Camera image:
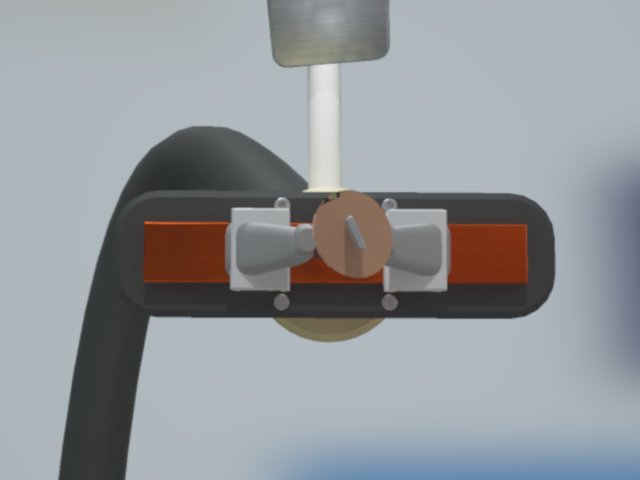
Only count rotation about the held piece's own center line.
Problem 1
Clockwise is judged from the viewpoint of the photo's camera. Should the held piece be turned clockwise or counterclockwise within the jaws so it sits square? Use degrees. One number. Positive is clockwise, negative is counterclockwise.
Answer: 25.4

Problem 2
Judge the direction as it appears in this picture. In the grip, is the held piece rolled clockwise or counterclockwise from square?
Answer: Counterclockwise

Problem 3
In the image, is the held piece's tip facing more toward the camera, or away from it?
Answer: Toward
